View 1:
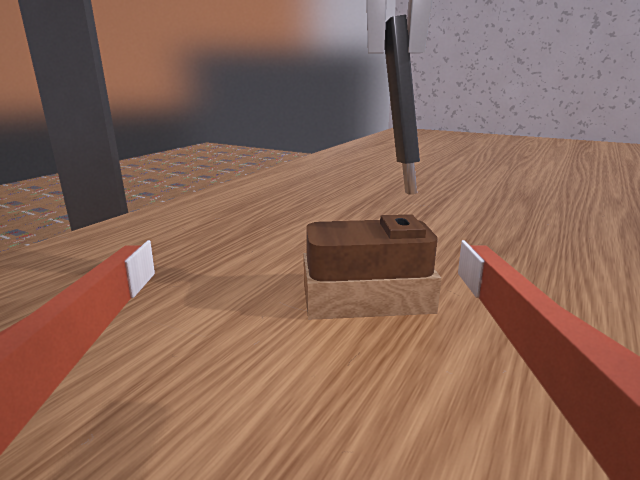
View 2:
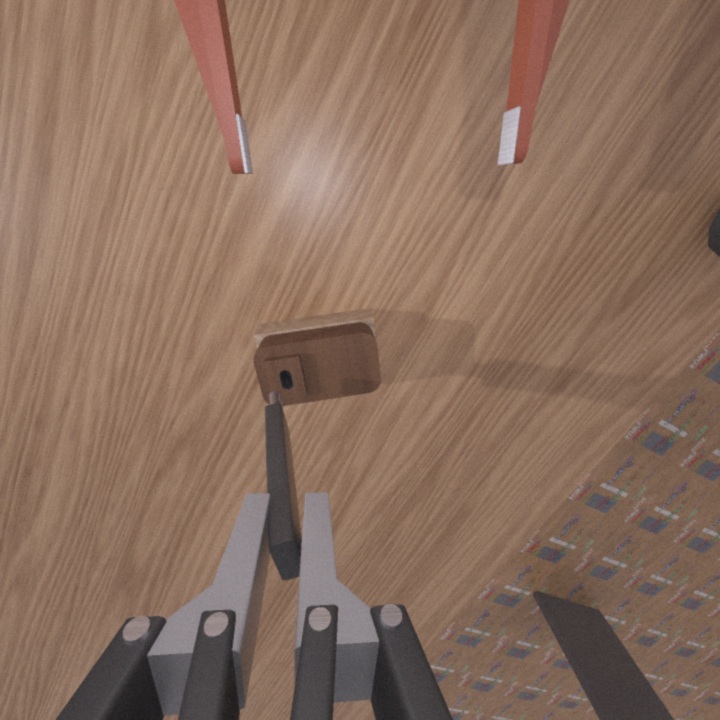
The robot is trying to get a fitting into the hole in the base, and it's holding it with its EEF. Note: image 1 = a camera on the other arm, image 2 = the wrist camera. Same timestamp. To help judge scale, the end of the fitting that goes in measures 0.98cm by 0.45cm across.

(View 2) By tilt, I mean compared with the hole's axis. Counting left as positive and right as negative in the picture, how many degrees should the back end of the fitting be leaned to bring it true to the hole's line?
11°

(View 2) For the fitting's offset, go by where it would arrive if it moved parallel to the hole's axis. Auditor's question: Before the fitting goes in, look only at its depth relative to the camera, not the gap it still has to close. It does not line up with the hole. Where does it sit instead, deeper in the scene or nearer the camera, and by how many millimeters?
Deeper in the scene, 3.8 mm

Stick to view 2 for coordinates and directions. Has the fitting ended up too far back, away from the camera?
Yes
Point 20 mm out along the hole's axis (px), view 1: (405, 183)
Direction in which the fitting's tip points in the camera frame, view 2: [-0.24, -0.49, 0.84]

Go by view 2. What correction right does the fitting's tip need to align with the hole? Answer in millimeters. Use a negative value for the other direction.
2.8

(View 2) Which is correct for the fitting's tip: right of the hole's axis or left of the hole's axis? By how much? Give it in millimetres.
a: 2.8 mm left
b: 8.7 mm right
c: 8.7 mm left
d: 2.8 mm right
a
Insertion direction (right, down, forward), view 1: [0.00, 0.92, 0.38]
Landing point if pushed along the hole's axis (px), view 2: (279, 385)

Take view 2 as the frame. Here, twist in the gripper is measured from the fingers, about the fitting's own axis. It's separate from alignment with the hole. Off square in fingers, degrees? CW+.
-12°

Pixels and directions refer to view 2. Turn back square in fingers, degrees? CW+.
+12°

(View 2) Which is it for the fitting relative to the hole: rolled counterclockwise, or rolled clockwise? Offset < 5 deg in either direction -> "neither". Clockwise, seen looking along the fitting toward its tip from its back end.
neither
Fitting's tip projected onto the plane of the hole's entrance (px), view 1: (409, 219)

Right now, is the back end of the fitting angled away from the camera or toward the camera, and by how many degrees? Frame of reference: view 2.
Away from the camera, 4 degrees
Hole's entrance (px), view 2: (286, 380)
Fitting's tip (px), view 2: (275, 399)
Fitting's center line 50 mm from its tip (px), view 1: (400, 89)
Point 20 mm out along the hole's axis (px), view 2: (282, 399)
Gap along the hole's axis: 14.4 mm
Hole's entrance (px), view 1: (402, 221)
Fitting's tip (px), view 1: (411, 193)
